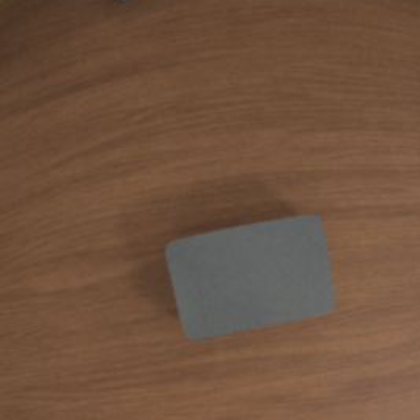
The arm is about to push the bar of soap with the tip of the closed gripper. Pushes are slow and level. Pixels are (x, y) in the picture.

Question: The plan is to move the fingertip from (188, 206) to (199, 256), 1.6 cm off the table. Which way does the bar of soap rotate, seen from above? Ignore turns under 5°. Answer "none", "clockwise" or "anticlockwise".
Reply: anticlockwise
